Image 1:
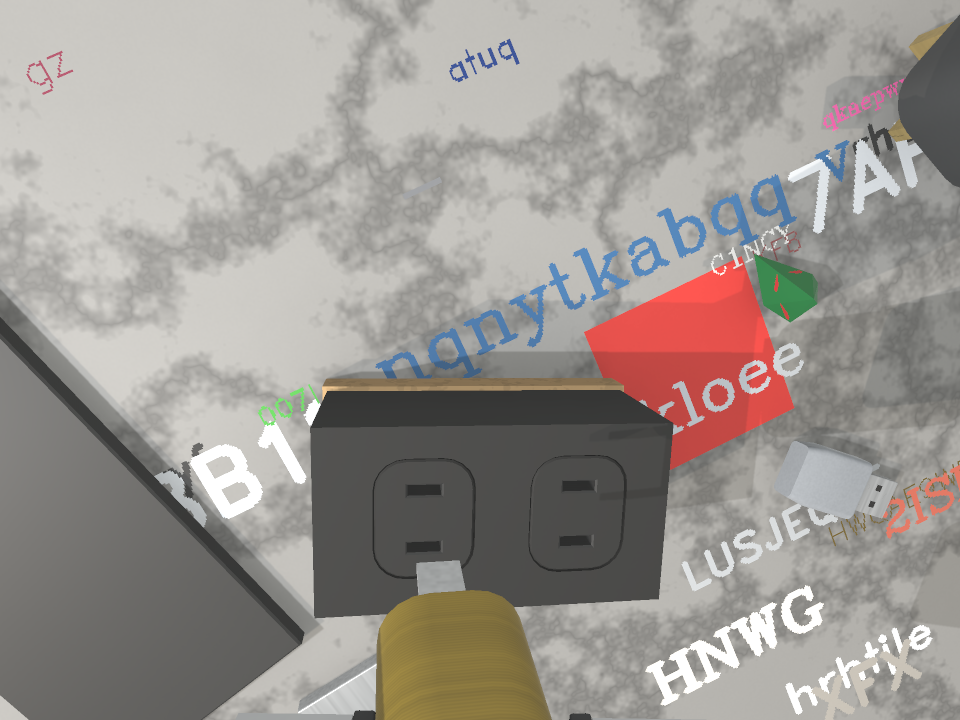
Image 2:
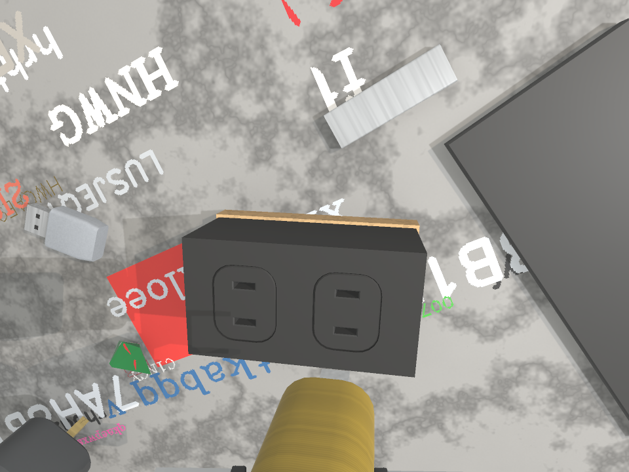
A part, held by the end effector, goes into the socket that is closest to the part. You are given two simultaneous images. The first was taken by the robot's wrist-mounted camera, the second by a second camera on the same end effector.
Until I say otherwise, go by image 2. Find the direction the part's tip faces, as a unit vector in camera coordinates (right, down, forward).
[0.15, -0.16, 0.98]
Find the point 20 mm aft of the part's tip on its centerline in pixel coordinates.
(324, 459)
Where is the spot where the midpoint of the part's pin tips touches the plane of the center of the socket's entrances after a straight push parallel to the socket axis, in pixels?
(345, 324)
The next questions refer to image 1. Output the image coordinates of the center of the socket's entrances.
(424, 519)
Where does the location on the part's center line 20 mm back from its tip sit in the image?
(451, 708)
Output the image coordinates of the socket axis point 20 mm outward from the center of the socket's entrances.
(430, 567)
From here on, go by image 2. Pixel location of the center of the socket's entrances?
(346, 313)
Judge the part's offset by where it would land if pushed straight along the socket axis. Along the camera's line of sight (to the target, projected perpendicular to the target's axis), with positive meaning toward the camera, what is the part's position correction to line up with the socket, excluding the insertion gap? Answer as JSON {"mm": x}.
{"mm": 3.8}
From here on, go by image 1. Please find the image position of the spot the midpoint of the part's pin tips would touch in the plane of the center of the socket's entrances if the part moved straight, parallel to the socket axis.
(424, 502)
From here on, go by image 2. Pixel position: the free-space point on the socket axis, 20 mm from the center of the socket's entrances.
(341, 345)
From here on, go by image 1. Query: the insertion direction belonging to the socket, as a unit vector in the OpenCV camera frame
[-0.14, -0.18, 0.97]
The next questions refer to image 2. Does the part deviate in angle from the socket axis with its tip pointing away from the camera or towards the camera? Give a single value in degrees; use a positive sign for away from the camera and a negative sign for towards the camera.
5
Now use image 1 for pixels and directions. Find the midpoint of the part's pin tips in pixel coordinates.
(437, 601)
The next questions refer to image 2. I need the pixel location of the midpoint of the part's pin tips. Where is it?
(334, 398)
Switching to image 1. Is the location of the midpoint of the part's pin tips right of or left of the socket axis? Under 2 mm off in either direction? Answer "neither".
neither
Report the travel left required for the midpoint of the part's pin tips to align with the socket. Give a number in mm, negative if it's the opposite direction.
0.5
